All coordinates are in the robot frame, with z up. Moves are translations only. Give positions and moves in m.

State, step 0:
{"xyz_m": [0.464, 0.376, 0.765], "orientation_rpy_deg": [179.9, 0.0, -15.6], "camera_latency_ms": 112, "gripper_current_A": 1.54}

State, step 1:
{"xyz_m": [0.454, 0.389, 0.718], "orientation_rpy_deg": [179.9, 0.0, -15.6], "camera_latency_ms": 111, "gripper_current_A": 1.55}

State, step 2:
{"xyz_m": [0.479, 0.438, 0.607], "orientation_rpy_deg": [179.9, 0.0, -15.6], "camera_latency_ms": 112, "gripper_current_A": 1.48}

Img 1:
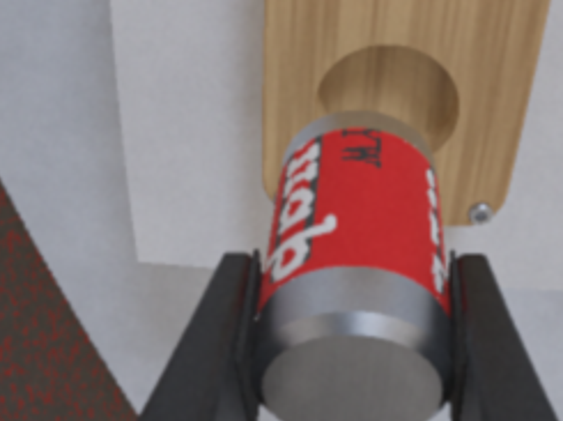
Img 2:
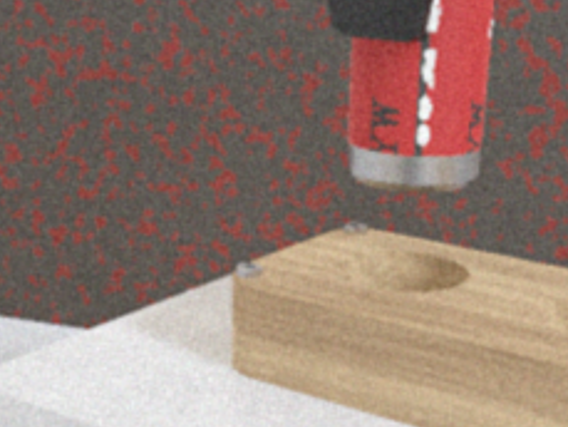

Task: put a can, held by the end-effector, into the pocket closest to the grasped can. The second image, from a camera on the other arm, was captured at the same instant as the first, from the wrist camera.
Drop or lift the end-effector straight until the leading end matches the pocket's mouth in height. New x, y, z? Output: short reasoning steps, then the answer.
Now at [0.479, 0.438, 0.607]
Move by [0.000, 0.000, -0.019]
x: 0.479 + 0.000 = 0.479
y: 0.438 + 0.000 = 0.438
z: 0.607 - 0.019 = 0.588
Answer: [0.479, 0.438, 0.588]
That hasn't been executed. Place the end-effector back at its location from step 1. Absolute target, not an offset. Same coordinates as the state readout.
[0.454, 0.389, 0.718]
